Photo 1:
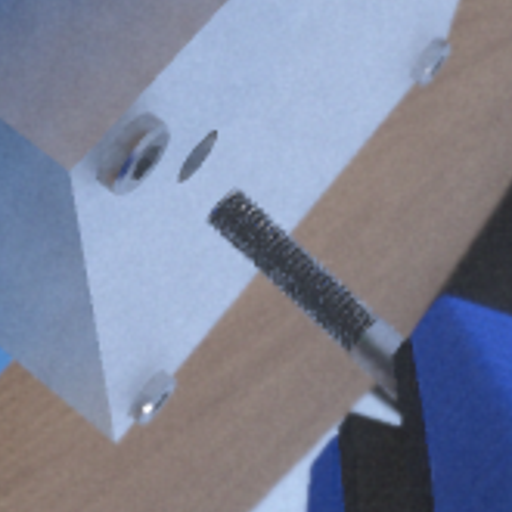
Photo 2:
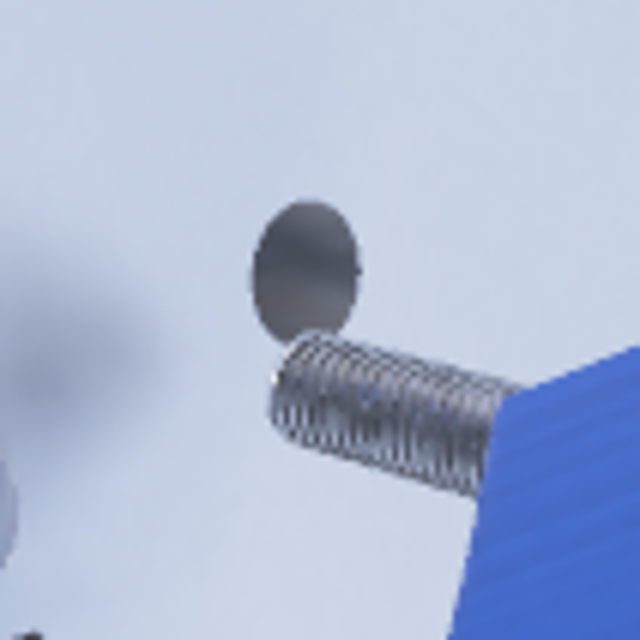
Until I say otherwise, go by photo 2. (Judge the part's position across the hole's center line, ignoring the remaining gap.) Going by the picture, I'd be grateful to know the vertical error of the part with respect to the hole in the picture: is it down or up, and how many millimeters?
Down, 4 mm
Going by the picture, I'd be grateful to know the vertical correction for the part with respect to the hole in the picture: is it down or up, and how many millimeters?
Up, 4 mm
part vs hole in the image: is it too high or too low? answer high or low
low
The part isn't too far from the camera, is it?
No, it isn't.
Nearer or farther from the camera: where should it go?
farther
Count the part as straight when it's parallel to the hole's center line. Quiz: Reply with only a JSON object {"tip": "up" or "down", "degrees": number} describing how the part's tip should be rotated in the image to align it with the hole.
{"tip": "down", "degrees": 6}
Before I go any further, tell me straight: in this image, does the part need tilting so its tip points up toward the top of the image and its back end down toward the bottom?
No
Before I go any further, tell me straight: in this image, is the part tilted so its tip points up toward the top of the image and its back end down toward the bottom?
Yes
